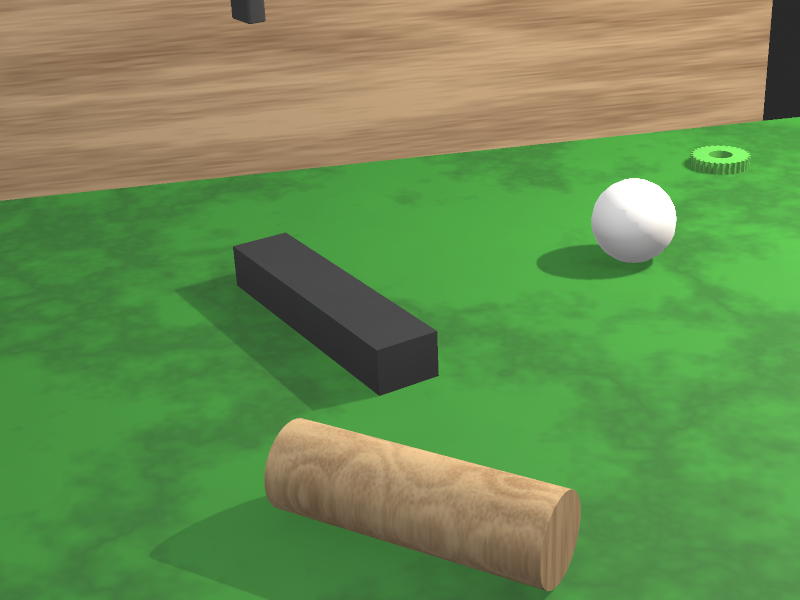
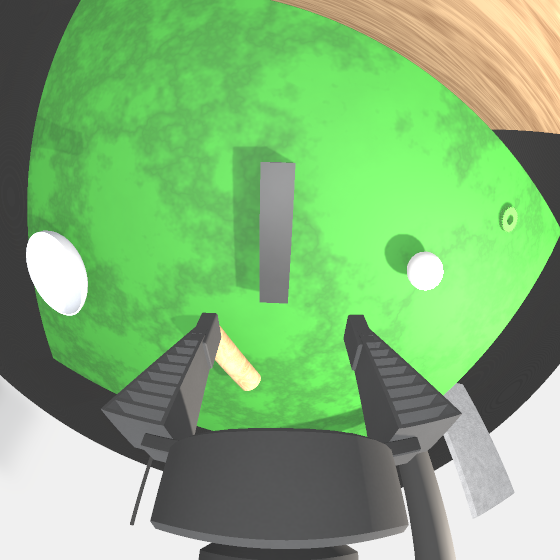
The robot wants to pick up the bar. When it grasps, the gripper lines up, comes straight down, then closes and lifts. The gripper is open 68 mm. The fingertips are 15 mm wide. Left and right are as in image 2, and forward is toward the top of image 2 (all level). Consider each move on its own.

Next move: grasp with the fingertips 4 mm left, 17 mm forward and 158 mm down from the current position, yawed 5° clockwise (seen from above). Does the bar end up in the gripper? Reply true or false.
true

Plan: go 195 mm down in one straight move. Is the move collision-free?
No.

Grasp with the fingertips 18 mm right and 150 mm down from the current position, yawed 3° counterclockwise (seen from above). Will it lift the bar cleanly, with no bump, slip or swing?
No.

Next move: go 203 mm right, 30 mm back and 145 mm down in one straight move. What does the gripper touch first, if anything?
The ball

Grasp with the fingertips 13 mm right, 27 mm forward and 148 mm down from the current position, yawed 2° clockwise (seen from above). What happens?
A finger hits the bar on the way in.

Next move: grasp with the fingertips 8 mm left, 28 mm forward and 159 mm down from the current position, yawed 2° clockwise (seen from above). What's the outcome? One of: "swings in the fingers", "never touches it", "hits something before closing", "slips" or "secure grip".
secure grip

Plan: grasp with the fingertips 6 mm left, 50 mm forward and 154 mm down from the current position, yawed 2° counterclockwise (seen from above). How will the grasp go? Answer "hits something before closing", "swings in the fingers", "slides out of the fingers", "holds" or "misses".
holds

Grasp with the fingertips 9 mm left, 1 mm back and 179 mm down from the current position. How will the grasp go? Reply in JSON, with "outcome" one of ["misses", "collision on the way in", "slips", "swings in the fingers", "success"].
{"outcome": "collision on the way in"}
